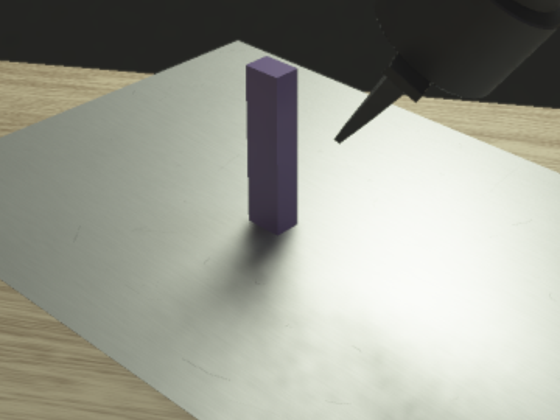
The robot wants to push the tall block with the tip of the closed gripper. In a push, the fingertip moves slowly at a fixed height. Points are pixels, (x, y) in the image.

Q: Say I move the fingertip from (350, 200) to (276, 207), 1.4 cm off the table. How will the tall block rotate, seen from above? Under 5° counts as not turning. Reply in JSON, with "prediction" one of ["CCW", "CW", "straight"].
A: {"prediction": "CW"}
